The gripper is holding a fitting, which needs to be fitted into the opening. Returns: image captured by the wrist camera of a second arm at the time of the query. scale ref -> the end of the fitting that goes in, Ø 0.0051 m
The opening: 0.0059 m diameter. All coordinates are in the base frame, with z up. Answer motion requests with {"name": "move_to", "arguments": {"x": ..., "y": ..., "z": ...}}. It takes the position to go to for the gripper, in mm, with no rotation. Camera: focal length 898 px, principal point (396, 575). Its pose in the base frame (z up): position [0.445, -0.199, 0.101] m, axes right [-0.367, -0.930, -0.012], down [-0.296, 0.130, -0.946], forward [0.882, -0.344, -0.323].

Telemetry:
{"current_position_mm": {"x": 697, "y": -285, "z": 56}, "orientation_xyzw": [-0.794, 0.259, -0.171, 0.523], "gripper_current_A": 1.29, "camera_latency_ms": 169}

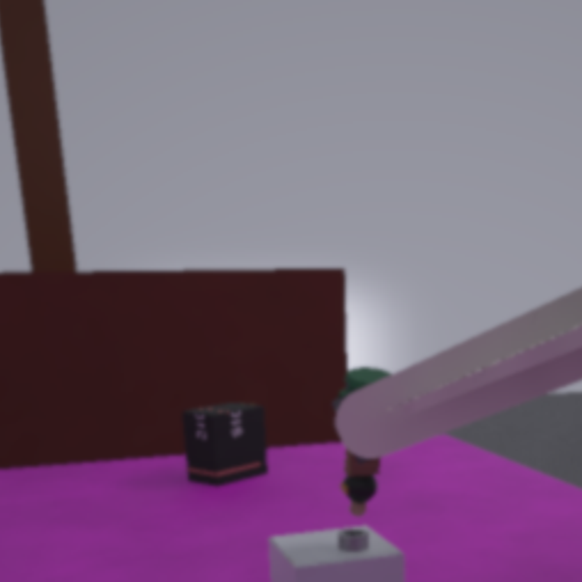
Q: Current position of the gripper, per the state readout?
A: {"x": 697, "y": -285, "z": 56}
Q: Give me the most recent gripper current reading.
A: 1.29 A
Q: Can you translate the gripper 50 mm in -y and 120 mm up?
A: {"name": "move_to", "arguments": {"x": 697, "y": -335, "z": 176}}
